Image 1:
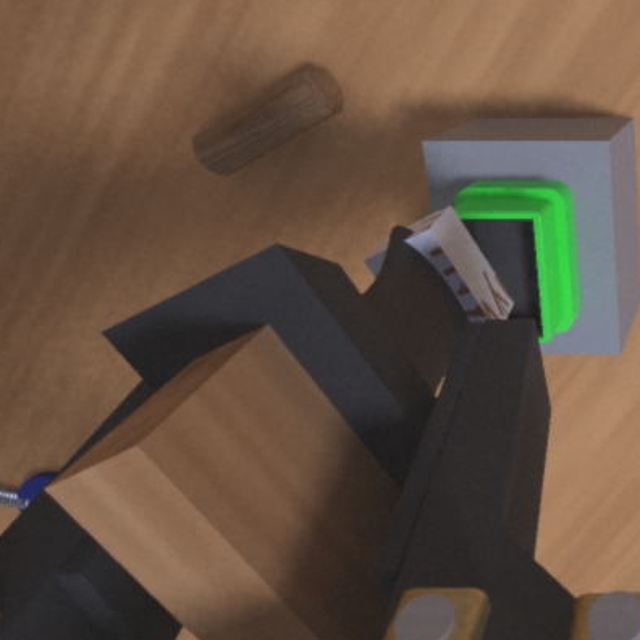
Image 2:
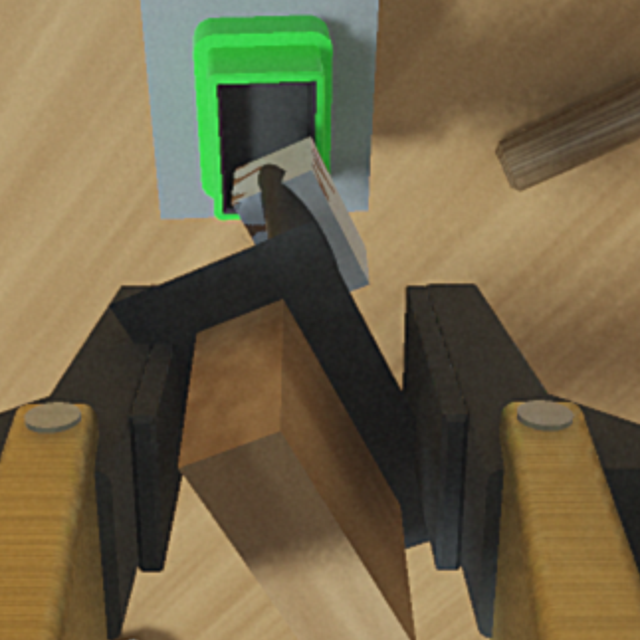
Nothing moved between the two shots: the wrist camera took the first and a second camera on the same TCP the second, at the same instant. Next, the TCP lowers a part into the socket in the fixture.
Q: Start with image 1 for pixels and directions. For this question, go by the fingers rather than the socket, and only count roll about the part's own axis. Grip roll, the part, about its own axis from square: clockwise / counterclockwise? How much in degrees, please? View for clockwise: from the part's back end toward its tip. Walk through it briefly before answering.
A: Across its tip, its midline runs from [423, 220] to [484, 312]
Square in the fingers, that would run from [446, 215] to [462, 317]
So it's rolled about 25° counterclockwise
Answer: counterclockwise, 25°
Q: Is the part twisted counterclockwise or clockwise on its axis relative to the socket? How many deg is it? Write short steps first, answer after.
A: Across its tip, its midline runs from [423, 220] to [484, 312]
Matched to the socket, that would run from [446, 215] to [462, 317]
So it's rolled about 25° counterclockwise
Answer: counterclockwise, 25°
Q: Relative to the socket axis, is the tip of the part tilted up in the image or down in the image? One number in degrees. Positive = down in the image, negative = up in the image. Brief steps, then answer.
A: Tip at [454, 267]
50 mm back along its center line: [326, 447]
If it were straight, that would be at [286, 413]
The difference has a component of 34.2 px down in the image
At about 8.01 px/mm, that's 34.2 / 8.01 = 4.3 mm
Its back end leans asin(4.3 / 50) = 5° that way, so its tip points up in the image
Answer: -5
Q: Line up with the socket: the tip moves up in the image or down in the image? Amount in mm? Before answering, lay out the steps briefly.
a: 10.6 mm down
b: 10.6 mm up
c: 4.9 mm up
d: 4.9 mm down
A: Tip at [454, 267], socket at [498, 279]
Gap along the axis ≈ 8.2 mm
Pushed straight in, it lands at [471, 253]
Its miss has a component of 25.7 px up in the image
Scale that way ≈ 5.22 px/mm
Offset = 25.7 / 5.22 = 4.9 mm
Answer: d
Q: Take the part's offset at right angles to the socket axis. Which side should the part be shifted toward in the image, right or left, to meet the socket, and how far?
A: Right, 4.7 mm
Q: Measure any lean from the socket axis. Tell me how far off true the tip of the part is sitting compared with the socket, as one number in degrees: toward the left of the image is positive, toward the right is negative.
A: 4°
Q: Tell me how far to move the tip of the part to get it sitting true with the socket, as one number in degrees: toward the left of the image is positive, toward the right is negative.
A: -4°
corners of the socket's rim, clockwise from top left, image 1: [456, 222], [530, 222], [539, 334], [469, 333]
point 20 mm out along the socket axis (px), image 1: [458, 321]
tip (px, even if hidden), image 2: [302, 205]
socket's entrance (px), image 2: [267, 150]
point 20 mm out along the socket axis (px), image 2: [275, 222]
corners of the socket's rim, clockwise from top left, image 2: [220, 87], [312, 84], [311, 208], [226, 211]
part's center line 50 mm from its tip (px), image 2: [304, 418]
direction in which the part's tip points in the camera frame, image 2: [-0.01, -0.53, 0.85]
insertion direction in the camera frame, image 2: [-0.08, -0.60, 0.80]
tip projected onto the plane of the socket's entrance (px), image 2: [298, 177]
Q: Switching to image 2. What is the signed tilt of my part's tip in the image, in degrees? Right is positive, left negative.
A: 4°
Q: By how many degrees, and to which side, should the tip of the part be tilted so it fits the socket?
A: 4° to the left
